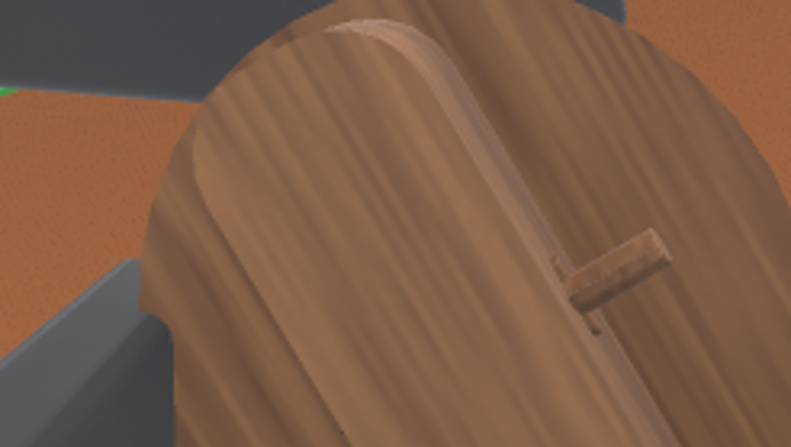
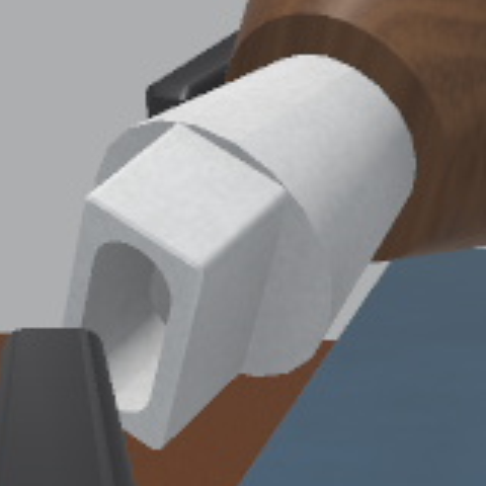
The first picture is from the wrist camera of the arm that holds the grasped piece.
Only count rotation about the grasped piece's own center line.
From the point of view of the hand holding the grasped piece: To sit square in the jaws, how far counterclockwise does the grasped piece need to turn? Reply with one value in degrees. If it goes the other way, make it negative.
-30

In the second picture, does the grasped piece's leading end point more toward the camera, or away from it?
Toward

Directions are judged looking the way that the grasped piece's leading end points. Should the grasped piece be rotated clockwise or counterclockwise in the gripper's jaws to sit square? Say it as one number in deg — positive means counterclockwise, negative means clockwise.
-30

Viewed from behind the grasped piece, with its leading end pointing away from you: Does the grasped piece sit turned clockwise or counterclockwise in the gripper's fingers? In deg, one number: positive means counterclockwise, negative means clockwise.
30
